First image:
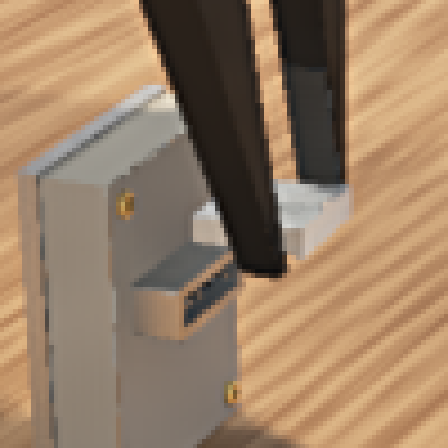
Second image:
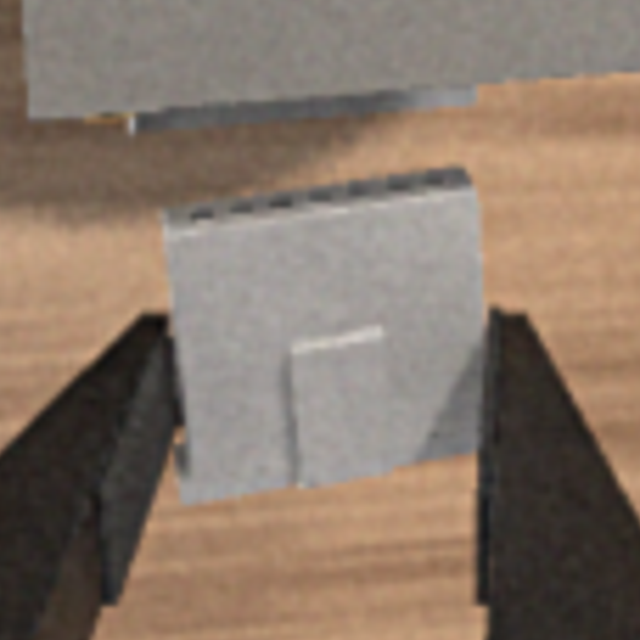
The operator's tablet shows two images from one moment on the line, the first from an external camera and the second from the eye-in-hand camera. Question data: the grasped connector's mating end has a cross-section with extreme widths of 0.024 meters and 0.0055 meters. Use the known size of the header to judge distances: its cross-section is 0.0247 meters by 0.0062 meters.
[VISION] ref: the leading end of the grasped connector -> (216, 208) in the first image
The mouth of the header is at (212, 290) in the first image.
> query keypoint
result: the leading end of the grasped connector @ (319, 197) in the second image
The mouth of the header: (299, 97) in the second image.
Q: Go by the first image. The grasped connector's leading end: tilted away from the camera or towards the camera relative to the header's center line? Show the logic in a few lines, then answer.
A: Leading end at (216, 208)
20 mm back along its center line: (315, 220)
If it were straight, that would be at (313, 221)
The difference has a component of 2.0 px away from the camera
At about 2.11 px/mm, that's 2.0 / 2.11 = 0.9 mm
Its back end leans asin(0.9 / 20) = 3° that way, so its leading end points towards the camera
=> towards

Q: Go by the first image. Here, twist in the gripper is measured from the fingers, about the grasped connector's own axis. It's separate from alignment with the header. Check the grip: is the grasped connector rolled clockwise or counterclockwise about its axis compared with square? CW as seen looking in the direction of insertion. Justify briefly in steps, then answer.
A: Across its leading end, its midline runs from (216, 195) to (217, 222)
Square in the fingers, that would run from (215, 196) to (218, 220)
So it's rolled about 14° clockwise
=> clockwise

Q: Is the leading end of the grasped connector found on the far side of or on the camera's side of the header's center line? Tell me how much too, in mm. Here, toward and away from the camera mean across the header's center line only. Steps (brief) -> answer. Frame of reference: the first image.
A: The first image: leading end at (216, 208), header at (212, 290)
The second image: leading end at (319, 197), header at (299, 97)
Let g be the gap along the axis, d the offset away from the first image's camera, and s the offset downward in the first image
s ≈ -15.7 mm
In the first image it looks -1.4 mm out along the axis: 0.91 g + 0.42 d + 0.01 s = -1.4
In the second image it looks 1.3 mm across the axis (right is positive): 0.87 d - 0.5 s = 1.3
Solving: g = 2.1 mm, d = -7.5 mm
=> camera's side, 7.5 mm
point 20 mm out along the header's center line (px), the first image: (307, 304)
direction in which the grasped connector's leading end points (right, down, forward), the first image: [-0.88, -0.12, 0.47]
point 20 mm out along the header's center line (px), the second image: (305, 314)
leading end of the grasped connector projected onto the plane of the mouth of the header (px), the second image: (319, 174)
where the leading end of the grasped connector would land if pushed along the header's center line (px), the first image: (207, 207)
